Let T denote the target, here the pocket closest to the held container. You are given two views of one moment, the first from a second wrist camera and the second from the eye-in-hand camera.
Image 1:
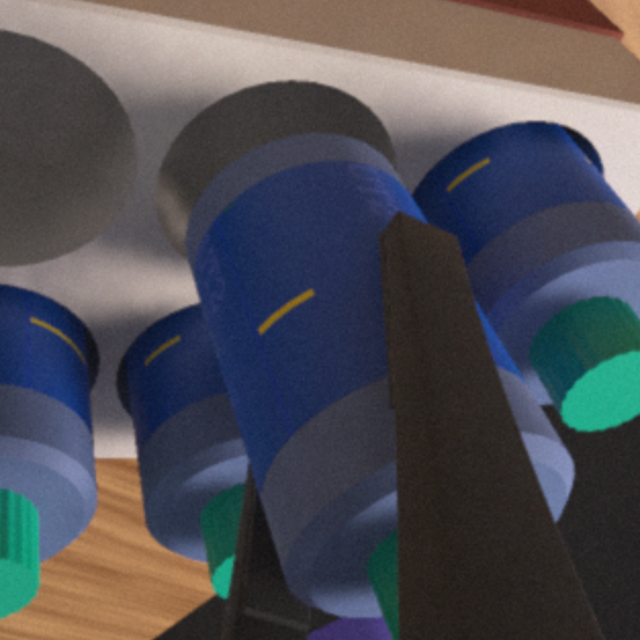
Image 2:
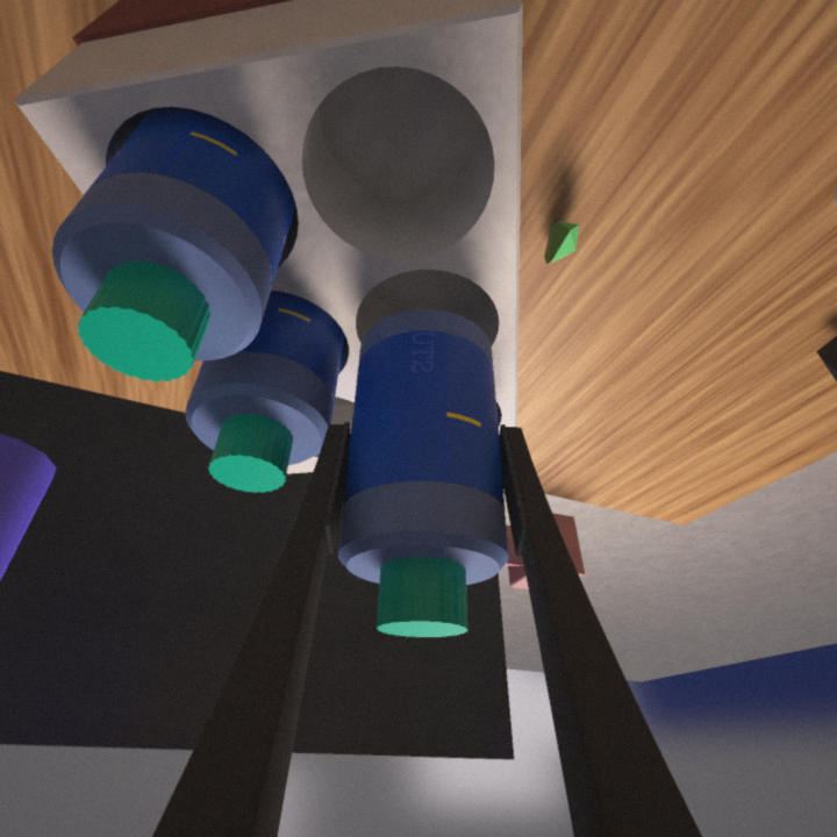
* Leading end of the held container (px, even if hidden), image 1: [294, 222]
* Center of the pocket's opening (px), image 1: [279, 191]
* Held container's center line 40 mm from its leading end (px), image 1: [379, 410]
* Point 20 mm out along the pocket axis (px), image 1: [307, 267]
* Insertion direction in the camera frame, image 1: [-0.25, -0.68, 0.69]
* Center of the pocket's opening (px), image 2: [427, 329]
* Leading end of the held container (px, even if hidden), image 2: [425, 351]
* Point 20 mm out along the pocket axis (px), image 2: [427, 382]
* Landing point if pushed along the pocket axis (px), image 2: [425, 331]
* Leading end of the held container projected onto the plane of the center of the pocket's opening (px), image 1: [283, 194]

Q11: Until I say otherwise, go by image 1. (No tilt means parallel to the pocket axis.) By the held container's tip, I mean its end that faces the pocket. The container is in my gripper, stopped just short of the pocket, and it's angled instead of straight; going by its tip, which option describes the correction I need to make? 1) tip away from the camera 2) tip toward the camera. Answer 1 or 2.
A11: 1

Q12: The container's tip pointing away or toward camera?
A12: toward

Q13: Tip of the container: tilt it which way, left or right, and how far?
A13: 3° to the right

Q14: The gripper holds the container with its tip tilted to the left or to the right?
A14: The tip is tilted to the left.

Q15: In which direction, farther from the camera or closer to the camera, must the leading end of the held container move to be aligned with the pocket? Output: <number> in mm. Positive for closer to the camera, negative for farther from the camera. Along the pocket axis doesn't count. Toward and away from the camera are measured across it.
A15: 0.9

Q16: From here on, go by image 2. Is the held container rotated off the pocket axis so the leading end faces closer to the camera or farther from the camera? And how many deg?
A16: Closer, 4°

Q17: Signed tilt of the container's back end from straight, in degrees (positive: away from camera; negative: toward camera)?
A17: +4°

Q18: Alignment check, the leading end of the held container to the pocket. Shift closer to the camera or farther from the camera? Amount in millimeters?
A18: Closer, 1.0 mm

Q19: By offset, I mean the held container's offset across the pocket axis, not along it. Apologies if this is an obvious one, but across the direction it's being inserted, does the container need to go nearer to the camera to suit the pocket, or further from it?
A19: nearer
